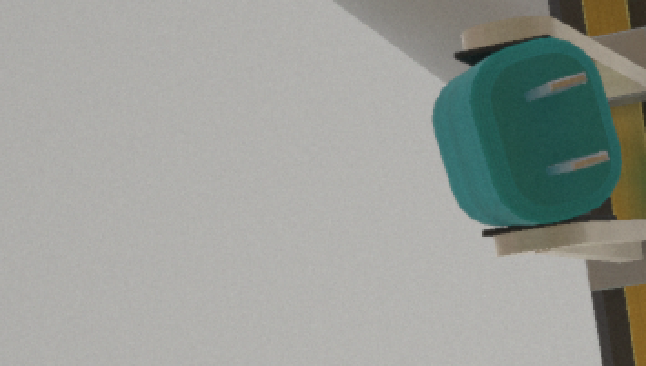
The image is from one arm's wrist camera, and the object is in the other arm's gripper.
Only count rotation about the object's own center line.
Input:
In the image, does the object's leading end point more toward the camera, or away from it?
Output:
toward

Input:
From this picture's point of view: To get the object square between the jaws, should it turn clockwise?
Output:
yes

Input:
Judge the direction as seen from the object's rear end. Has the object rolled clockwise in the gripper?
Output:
yes

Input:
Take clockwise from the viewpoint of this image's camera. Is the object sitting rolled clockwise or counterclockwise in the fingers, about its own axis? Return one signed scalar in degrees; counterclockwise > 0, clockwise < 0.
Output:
8.8

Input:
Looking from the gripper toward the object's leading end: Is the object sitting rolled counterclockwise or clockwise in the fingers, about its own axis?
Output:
clockwise
